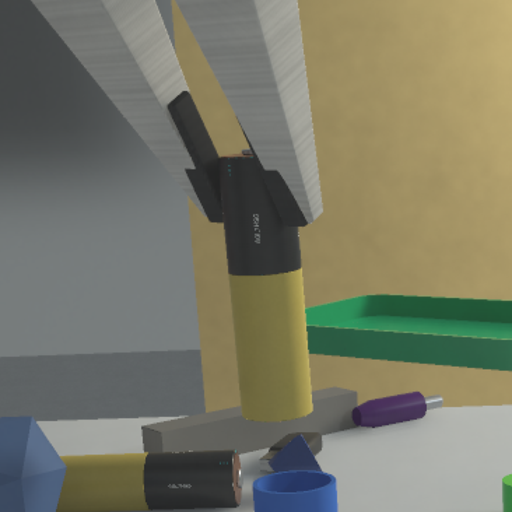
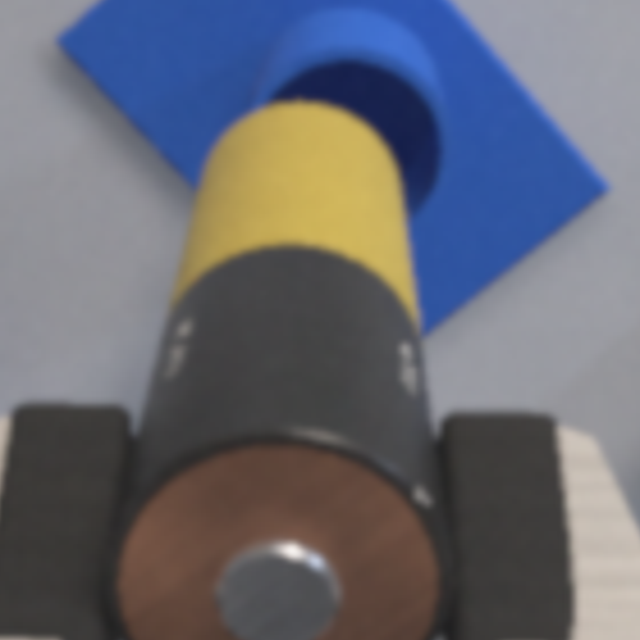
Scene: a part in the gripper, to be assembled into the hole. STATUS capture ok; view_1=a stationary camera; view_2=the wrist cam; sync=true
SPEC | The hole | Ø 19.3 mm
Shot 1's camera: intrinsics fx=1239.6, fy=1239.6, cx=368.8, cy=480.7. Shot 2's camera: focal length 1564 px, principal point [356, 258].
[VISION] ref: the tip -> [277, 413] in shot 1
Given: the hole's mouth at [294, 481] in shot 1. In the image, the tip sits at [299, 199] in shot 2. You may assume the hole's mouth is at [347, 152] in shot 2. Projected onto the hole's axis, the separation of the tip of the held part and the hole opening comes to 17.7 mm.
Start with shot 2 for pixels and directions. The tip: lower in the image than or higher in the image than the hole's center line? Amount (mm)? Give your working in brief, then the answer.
Tip at [299, 199], hole at [347, 152]
Gap along the axis ≈ 17.7 mm
Pushed straight in, it lands at [304, 150]
Its miss has a component of 1.8 px toward the top of the picture
Scale that way ≈ 9.49 px/mm
Offset = 1.8 / 9.49 = 0.2 mm
Answer: Higher, 0.2 mm
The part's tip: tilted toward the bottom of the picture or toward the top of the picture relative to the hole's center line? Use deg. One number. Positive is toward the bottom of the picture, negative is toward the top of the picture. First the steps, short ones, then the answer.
Tip at [299, 199]
50 mm back along its center line: [285, 454]
If it were straight, that would be at [279, 427]
The difference has a component of 27.2 px toward the bottom of the picture
At about 14.92 px/mm, that's 27.2 / 14.92 = 1.8 mm
Its back end leans asin(1.8 / 50) = 2° that way, so its tip points toward the top of the picture
Answer: -2
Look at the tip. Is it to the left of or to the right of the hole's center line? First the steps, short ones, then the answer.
Tip at [299, 199], hole at [347, 152]
Gap along the axis ≈ 17.7 mm
Pushed straight in, it lands at [304, 150]
Its miss has a component of 43.2 px left
Scale that way ≈ 9.84 px/mm
Offset = 43.2 / 9.84 = 4.4 mm
Answer: Left
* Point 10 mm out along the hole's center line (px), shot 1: [291, 444]
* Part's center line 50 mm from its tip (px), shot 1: [260, 216]
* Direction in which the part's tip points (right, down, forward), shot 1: [0.06, 0.95, 0.31]
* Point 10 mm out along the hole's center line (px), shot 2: [347, 178]
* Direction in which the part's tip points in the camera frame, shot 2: [-0.02, -0.35, 0.94]
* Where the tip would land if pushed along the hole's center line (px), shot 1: [281, 479]
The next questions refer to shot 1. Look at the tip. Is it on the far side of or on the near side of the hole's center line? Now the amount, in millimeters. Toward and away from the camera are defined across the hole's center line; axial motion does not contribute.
Far side, 3.0 mm
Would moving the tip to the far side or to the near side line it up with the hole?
Near side
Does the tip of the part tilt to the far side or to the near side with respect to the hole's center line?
Far side
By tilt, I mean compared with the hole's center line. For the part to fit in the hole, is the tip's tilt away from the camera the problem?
Yes
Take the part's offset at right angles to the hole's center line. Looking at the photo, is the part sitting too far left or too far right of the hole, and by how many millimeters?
Too far left, 3.2 mm
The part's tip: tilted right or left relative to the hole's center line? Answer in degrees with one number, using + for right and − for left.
1
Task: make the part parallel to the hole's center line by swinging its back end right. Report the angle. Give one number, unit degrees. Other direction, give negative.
1
